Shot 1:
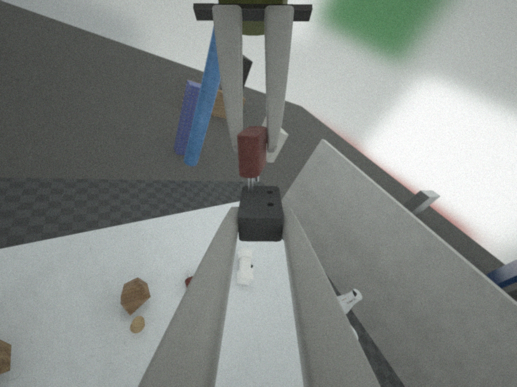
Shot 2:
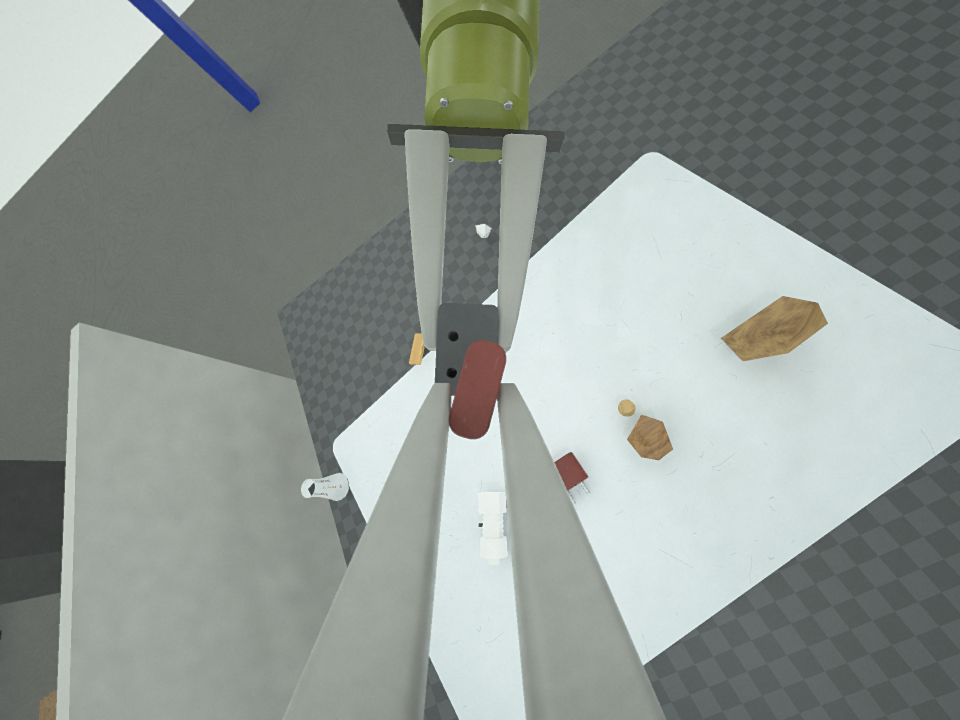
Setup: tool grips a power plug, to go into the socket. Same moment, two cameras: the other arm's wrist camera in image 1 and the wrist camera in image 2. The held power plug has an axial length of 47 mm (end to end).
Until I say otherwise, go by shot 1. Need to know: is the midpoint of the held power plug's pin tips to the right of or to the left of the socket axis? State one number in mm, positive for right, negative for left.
-13.3
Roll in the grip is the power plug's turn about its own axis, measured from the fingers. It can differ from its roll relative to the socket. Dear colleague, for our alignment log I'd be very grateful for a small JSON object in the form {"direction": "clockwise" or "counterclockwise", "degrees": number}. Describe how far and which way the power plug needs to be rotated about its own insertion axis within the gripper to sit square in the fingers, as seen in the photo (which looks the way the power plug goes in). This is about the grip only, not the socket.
{"direction": "counterclockwise", "degrees": 15}
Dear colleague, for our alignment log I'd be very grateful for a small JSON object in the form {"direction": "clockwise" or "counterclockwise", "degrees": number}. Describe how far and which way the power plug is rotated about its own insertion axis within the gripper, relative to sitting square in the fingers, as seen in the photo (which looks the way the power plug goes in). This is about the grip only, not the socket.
{"direction": "clockwise", "degrees": 15}
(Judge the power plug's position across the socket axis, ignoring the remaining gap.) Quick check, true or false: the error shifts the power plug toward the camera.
False
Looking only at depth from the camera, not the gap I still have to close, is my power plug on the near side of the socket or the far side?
It's on the far side.
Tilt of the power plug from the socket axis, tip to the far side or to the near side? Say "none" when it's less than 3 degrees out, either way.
none
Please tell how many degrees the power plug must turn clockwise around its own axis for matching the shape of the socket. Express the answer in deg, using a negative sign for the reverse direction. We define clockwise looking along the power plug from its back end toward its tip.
-13
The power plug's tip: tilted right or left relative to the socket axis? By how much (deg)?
0 degrees
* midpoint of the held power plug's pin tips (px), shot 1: (253, 185)
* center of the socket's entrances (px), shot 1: (269, 197)
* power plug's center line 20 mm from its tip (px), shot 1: (253, 164)
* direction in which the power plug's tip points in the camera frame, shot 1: [0.00, 0.88, 0.48]
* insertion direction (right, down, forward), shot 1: [0.00, 0.88, 0.48]
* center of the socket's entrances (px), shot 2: (452, 354)
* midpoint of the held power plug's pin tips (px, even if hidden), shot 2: (477, 393)
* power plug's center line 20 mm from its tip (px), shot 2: (477, 391)
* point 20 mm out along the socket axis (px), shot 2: (450, 348)
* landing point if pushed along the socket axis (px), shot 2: (477, 393)
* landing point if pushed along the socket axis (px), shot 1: (253, 186)
